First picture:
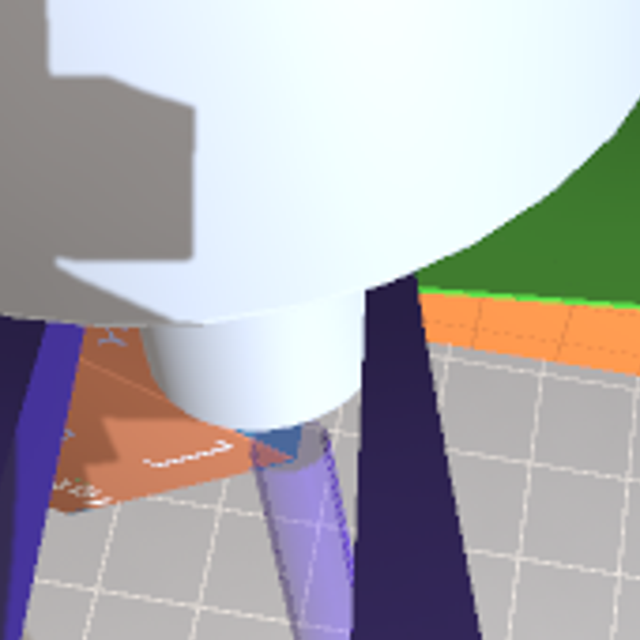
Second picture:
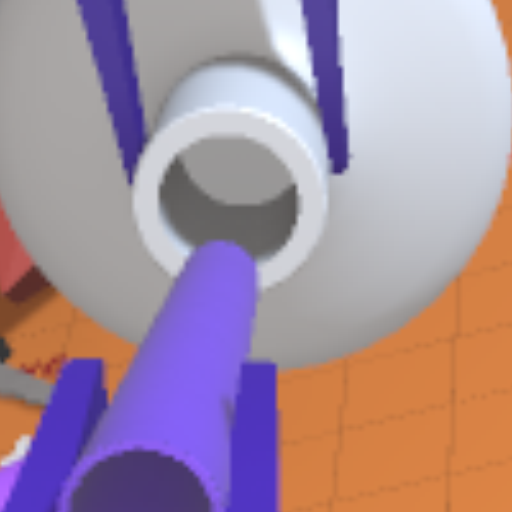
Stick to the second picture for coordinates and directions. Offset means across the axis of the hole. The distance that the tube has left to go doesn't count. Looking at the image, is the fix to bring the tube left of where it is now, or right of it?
The fix is to bring it left.
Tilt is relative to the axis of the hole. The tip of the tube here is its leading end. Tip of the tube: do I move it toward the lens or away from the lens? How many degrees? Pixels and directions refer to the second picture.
Toward the lens, 11°
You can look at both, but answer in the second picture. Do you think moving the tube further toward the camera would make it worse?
No
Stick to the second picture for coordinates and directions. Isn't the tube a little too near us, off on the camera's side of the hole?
No
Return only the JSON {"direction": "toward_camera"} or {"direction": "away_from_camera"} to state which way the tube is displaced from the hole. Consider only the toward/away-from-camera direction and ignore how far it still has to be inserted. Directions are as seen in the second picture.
{"direction": "away_from_camera"}
